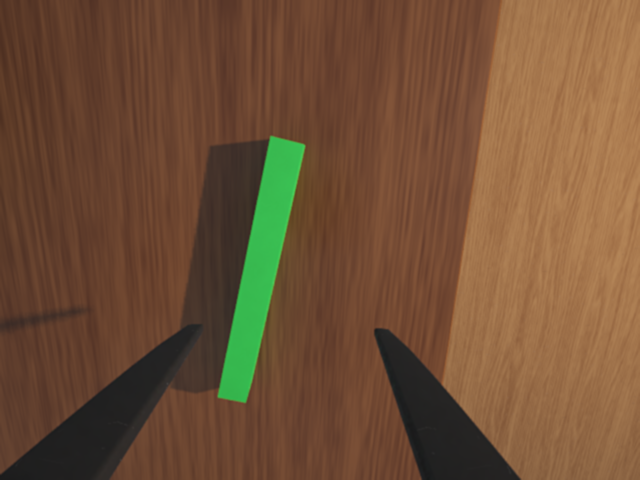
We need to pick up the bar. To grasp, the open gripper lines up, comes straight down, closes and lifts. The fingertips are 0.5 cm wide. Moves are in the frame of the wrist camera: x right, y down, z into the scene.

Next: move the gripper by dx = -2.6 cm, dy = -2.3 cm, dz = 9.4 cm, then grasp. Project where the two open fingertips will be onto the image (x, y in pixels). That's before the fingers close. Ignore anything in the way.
(210, 266) and (320, 269)

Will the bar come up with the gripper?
Yes

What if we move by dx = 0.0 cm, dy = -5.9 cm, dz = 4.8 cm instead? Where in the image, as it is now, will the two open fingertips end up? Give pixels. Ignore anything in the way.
(229, 212) and (361, 217)

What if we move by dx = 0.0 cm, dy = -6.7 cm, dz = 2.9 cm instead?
(220, 197) and (366, 202)
